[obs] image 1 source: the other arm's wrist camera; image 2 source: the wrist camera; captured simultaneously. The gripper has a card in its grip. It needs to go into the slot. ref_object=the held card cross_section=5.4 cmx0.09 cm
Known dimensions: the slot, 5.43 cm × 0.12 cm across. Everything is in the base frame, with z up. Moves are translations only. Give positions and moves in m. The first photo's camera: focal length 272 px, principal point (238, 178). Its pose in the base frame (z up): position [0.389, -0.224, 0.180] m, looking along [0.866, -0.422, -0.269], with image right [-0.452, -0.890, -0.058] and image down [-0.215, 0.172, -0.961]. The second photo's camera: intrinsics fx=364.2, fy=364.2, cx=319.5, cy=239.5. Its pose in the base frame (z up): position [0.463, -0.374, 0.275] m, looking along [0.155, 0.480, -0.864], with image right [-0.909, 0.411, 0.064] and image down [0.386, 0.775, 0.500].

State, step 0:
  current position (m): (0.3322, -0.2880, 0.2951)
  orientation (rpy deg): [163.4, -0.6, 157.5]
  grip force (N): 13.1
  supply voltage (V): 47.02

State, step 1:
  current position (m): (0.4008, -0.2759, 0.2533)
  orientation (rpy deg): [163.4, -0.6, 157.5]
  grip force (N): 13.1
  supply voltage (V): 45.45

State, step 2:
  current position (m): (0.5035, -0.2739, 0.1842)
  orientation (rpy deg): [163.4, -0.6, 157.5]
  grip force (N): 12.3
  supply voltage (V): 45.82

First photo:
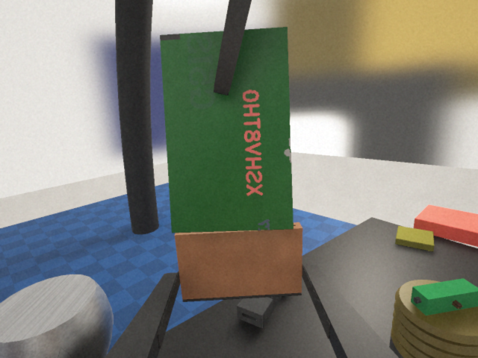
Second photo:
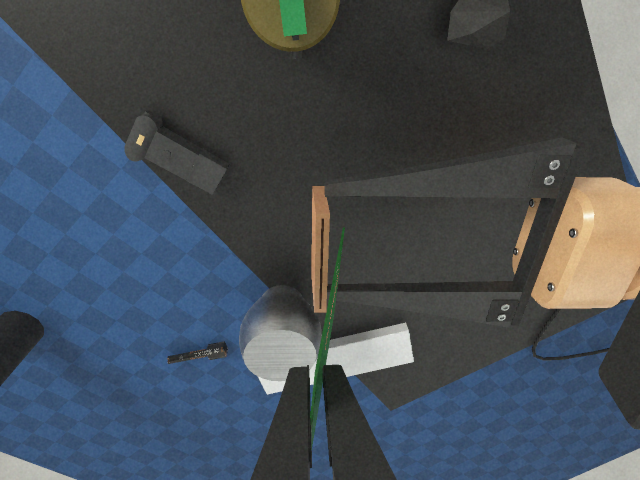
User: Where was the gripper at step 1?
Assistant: (0.4008, -0.2759, 0.2533)

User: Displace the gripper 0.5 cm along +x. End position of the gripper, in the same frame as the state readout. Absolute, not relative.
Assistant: (0.5085, -0.2739, 0.1842)

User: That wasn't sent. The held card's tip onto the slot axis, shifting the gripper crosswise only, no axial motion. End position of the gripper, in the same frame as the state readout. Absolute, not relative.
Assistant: (0.5097, -0.2801, 0.1842)

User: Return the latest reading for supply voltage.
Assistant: 45.82 V
